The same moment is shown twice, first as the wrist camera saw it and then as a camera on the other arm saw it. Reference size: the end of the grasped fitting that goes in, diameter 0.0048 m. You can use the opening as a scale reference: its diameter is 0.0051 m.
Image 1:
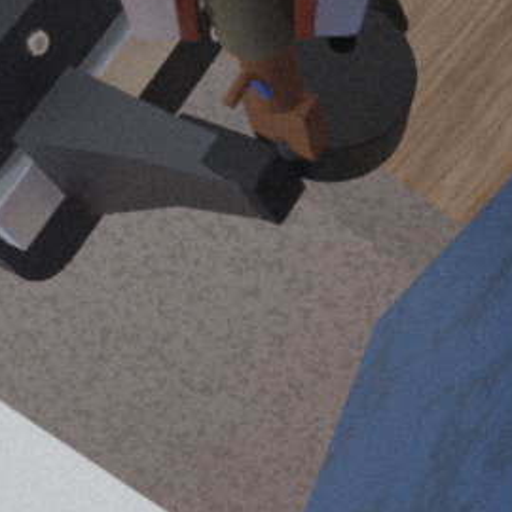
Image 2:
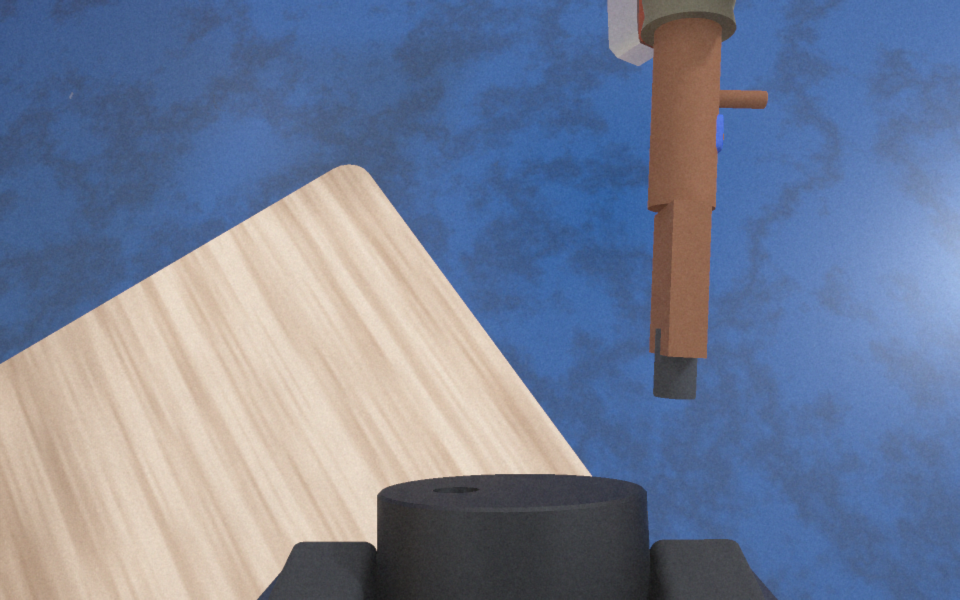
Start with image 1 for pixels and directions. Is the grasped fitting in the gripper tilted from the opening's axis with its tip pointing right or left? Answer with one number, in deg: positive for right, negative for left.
7

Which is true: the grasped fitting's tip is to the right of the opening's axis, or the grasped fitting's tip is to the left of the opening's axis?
Left

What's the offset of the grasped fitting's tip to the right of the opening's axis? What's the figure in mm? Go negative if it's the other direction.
-6.6

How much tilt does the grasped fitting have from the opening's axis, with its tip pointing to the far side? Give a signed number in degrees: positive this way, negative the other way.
1

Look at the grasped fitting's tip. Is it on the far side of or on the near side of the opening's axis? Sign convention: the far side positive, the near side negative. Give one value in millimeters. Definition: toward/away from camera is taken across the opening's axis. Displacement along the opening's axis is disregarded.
-24.8
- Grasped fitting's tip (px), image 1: (293, 146)
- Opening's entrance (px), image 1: (342, 40)
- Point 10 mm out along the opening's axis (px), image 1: (346, 13)
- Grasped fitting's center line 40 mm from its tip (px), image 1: (259, 34)
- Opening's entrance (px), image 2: (456, 490)
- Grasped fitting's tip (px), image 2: (674, 397)
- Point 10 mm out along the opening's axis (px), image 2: (455, 397)
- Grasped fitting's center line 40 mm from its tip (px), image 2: (686, 59)
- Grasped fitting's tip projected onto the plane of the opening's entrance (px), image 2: (679, 482)
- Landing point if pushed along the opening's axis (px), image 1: (292, 168)

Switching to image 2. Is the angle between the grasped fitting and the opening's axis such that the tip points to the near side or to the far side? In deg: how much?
Far side, 6°

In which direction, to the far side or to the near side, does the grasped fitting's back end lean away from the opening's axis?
Near side
